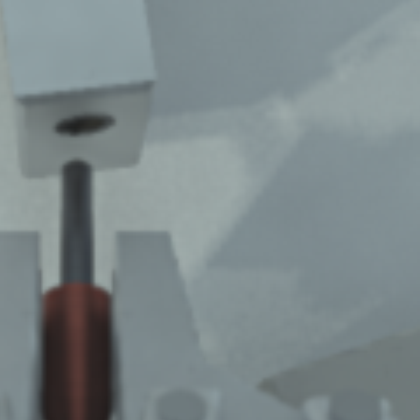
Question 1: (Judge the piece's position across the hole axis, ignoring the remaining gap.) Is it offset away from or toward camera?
Away
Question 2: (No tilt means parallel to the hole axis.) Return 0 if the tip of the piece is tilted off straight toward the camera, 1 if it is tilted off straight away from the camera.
1
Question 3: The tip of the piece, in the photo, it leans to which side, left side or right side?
right
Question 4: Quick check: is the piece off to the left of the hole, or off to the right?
It's off to the left.
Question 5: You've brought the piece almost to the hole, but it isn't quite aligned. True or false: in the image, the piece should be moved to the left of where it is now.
False
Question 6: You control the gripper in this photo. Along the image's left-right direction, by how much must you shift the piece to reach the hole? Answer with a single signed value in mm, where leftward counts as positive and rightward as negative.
-1.6 mm
